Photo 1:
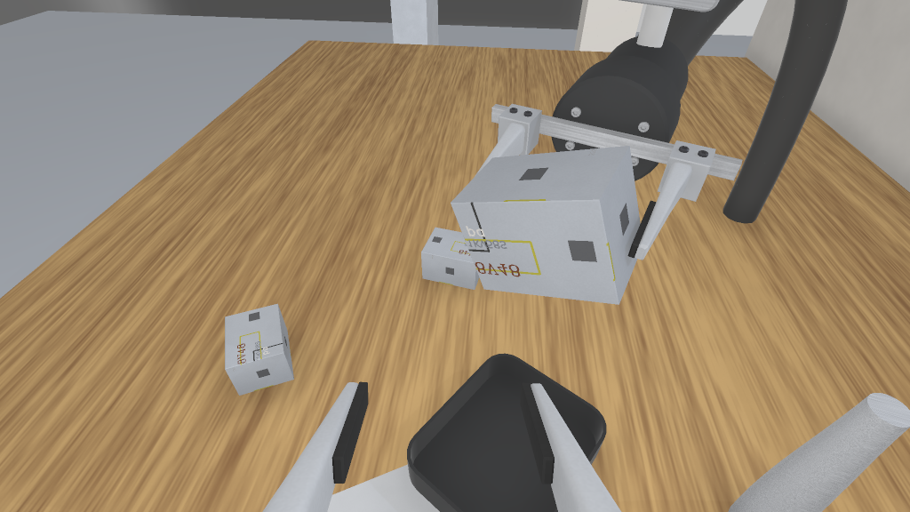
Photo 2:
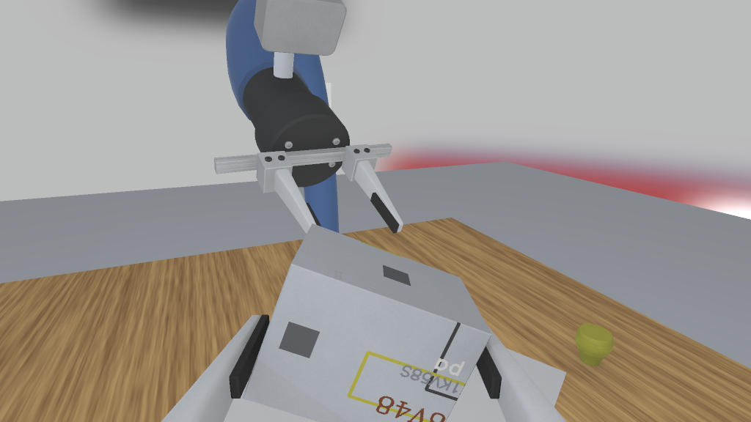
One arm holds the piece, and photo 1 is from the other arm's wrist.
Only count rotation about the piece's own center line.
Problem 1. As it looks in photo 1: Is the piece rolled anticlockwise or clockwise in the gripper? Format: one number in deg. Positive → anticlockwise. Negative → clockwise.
20.6
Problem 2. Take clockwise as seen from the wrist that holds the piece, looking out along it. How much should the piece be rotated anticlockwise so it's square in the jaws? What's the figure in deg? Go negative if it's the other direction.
20.6
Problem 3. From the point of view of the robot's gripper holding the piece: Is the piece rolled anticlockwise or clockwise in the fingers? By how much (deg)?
20.6 degrees clockwise
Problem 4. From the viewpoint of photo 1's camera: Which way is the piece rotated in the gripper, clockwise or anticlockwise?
Anticlockwise
